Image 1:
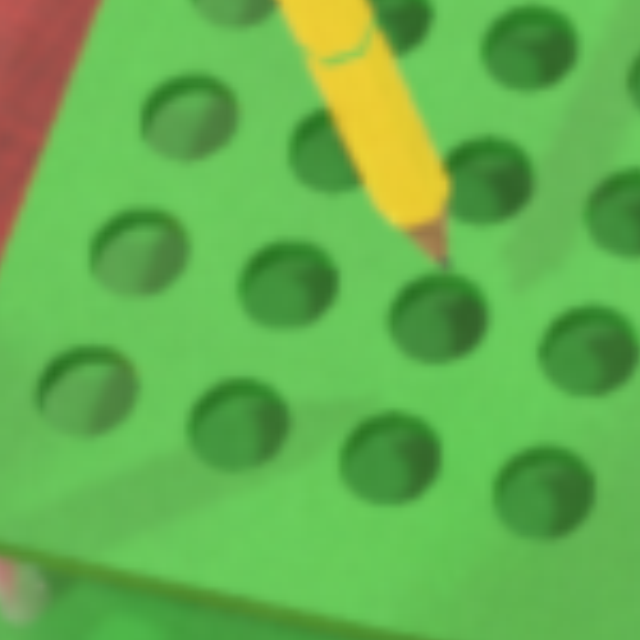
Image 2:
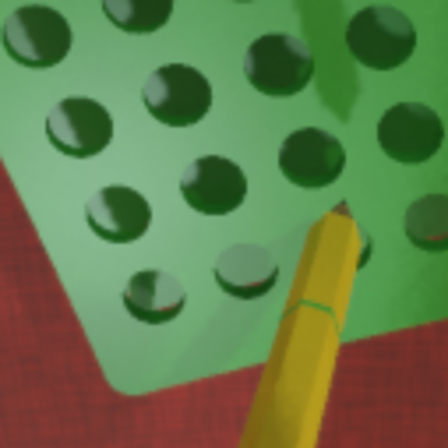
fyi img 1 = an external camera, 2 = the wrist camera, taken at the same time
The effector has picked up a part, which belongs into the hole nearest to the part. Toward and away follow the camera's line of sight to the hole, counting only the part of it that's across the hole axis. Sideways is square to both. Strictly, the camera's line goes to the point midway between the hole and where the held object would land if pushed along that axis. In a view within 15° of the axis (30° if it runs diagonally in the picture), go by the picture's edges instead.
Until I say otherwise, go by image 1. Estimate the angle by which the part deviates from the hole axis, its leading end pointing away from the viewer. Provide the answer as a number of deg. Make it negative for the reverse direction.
-10
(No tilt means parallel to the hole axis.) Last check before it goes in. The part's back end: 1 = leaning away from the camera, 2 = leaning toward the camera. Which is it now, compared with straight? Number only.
1
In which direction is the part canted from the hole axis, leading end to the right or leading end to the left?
right
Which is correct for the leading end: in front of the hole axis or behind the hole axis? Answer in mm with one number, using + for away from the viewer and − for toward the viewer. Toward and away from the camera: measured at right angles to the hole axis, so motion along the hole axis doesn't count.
-3
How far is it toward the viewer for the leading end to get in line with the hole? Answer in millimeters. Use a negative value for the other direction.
-3
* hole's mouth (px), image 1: (438, 317)
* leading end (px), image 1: (446, 267)
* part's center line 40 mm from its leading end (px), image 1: (336, 29)
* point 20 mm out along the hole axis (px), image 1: (416, 226)
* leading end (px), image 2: (344, 202)
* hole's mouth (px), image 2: (311, 158)
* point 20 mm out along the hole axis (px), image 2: (324, 211)
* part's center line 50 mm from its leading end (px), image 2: (297, 373)
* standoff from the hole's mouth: 15 mm
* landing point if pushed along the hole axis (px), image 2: (333, 162)
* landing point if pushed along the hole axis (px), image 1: (462, 336)
